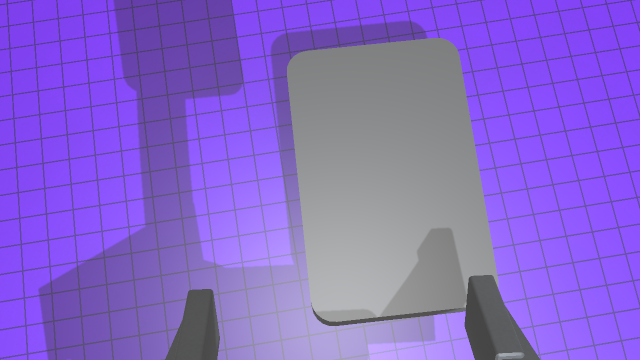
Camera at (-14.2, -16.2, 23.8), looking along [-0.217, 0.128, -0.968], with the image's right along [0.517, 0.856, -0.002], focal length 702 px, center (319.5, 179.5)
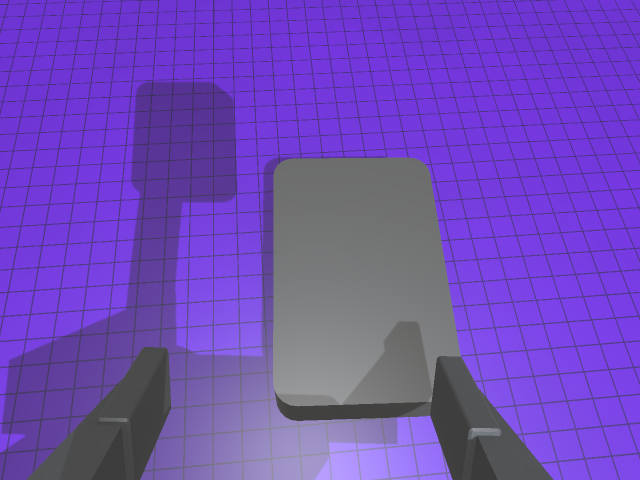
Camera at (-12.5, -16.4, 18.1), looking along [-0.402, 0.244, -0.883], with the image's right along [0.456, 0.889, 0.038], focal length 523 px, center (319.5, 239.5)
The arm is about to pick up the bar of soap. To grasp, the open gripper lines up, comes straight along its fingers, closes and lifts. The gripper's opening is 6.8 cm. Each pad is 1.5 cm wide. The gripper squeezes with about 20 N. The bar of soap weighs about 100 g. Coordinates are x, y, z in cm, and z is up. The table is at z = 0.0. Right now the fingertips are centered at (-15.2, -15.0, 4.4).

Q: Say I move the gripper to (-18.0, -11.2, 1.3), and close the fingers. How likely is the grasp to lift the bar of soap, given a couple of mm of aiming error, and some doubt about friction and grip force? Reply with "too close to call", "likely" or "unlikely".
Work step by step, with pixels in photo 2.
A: Open fingertips: (264, 276) and (458, 283)
Their height above the table: 1.3 cm
Way in: clear.
The fingers overlap it by 2.5 cm from their tips.
Width at the pads: 5.7 cm
Once gripped, the pads press on it head-on.
Weight: about 100 g
Center of mass: (356, 281)
The pads can hold that.
Answer: likely
